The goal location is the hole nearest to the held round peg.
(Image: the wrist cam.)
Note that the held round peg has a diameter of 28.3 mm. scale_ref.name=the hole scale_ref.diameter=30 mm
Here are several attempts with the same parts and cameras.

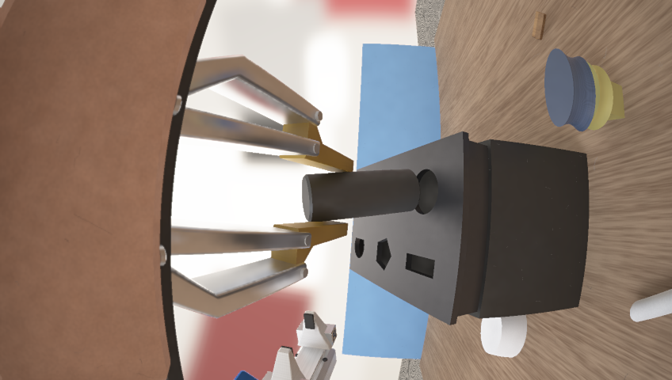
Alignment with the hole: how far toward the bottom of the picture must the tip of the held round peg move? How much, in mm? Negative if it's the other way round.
0

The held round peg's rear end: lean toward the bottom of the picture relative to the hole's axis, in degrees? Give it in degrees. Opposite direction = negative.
9.6

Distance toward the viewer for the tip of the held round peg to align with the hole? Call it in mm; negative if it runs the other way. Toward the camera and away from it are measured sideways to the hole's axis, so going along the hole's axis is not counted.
7
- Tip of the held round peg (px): x=409, y=189
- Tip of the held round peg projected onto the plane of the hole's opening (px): x=417, y=190
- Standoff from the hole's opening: 7 mm

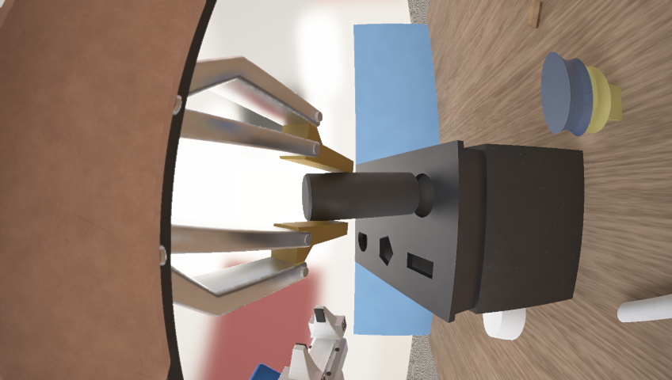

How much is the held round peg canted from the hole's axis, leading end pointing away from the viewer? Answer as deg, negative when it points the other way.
-0.8

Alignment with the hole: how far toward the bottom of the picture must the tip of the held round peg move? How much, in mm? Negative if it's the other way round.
2

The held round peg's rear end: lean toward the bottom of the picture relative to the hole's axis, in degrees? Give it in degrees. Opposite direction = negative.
2.0

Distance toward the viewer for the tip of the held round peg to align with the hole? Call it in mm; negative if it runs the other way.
2
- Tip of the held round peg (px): x=409, y=193
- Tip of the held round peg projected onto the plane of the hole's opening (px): x=420, y=193
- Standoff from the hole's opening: 9 mm

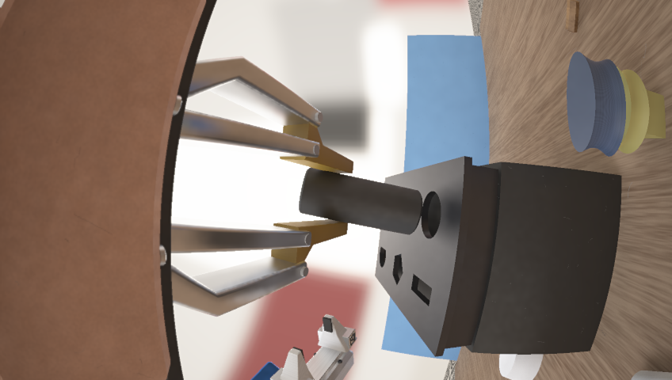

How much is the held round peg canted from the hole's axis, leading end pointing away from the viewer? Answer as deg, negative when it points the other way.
-2.6

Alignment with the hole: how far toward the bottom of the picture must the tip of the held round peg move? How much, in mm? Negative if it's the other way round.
1

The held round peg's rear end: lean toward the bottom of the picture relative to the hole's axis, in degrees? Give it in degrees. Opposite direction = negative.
-6.5

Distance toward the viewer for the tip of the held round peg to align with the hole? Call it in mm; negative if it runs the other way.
2
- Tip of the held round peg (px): x=414, y=212
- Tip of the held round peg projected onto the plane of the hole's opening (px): x=428, y=213
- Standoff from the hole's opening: 10 mm
